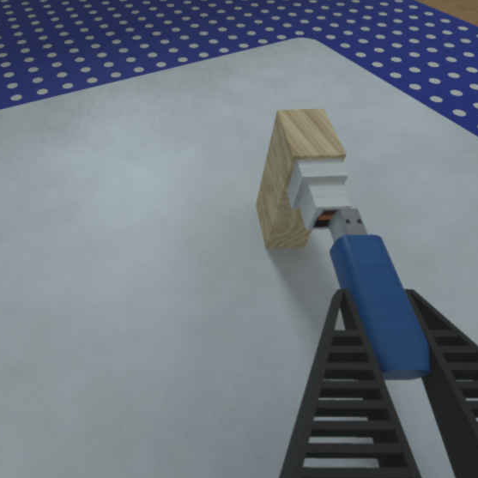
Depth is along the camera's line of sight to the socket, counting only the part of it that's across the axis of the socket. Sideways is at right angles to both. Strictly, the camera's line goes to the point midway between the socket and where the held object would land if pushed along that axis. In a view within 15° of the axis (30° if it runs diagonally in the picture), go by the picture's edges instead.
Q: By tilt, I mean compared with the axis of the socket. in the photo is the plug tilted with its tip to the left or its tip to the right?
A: right

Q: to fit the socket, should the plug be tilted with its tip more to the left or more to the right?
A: left

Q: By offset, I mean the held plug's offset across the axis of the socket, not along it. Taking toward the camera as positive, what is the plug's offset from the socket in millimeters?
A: 2.0 mm

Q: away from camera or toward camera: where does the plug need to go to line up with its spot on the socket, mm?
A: away from camera, 2.0 mm

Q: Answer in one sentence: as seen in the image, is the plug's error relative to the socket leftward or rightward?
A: Its error is rightward.

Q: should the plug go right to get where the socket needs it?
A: no

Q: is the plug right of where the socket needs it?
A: yes
